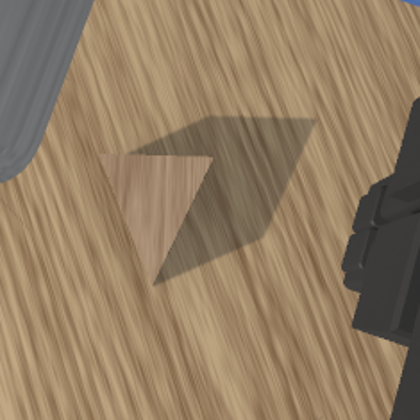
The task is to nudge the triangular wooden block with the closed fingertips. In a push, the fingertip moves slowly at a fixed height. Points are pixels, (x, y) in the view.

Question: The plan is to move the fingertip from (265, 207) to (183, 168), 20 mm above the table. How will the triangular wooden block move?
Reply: It slides, and turns counterclockwise by about 35° (seen from above).
